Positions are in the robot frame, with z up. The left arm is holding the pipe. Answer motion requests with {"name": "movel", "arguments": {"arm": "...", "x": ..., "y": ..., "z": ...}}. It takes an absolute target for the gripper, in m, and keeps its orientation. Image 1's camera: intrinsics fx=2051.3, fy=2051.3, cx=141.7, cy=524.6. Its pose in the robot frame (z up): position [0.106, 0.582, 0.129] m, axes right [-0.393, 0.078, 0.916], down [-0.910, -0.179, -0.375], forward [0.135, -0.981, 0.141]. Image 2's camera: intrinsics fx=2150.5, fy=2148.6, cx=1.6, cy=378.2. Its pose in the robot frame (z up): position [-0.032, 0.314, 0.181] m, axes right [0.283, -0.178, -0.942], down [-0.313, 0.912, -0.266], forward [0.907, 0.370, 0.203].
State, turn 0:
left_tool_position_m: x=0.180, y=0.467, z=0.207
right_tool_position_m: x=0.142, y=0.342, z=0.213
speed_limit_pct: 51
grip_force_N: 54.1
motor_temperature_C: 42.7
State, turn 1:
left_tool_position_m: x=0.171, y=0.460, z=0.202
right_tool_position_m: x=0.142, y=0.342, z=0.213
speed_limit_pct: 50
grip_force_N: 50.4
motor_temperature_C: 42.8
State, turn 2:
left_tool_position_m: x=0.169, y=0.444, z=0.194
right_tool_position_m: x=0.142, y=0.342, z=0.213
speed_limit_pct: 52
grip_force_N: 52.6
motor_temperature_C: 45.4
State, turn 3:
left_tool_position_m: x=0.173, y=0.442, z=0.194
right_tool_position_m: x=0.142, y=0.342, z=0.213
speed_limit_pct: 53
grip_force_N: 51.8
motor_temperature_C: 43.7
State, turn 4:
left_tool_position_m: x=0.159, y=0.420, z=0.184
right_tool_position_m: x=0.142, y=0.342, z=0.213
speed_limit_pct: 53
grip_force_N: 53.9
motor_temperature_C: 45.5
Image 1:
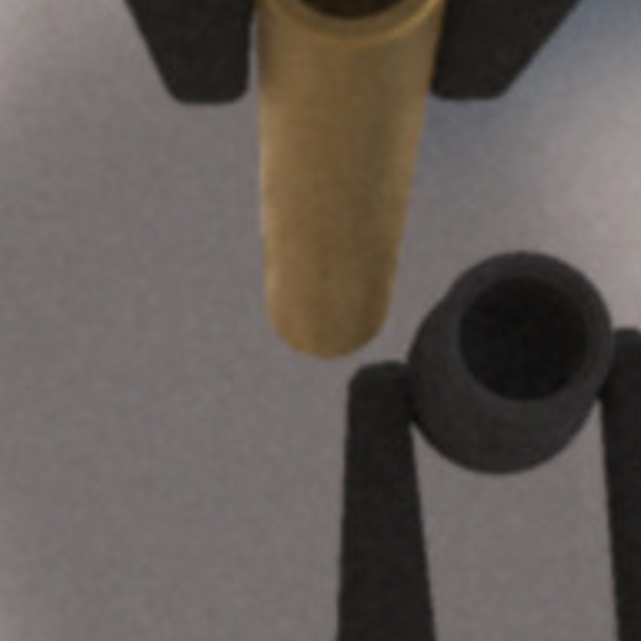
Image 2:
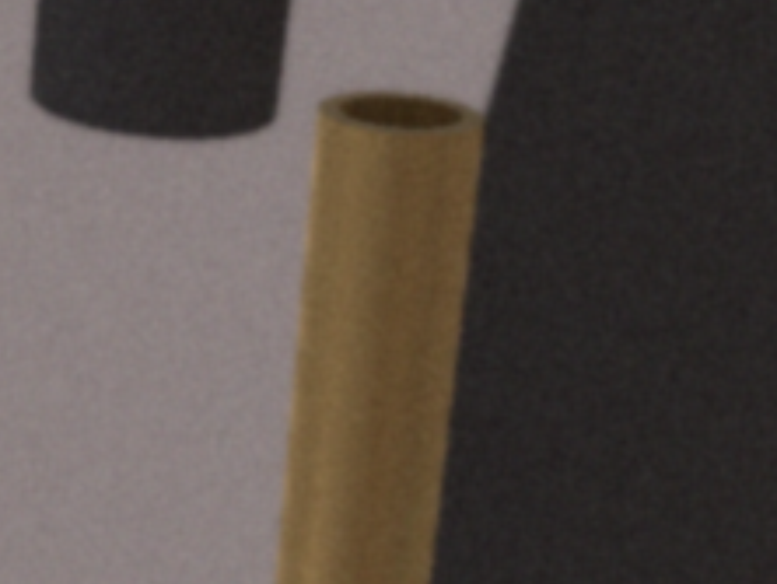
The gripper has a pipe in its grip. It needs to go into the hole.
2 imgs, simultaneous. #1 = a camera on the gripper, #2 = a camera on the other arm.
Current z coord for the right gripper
0.213 m

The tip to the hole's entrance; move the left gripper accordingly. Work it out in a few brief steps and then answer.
Now at x=0.159, y=0.420, z=0.184
Move by x=-0.013, y=0.002, z=0.019
x: 0.159 - 0.013 = 0.146
y: 0.420 + 0.002 = 0.422
z: 0.184 + 0.019 = 0.203
So: {"name": "movel", "arguments": {"arm": "left", "x": 0.146, "y": 0.422, "z": 0.203}}

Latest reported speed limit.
53%
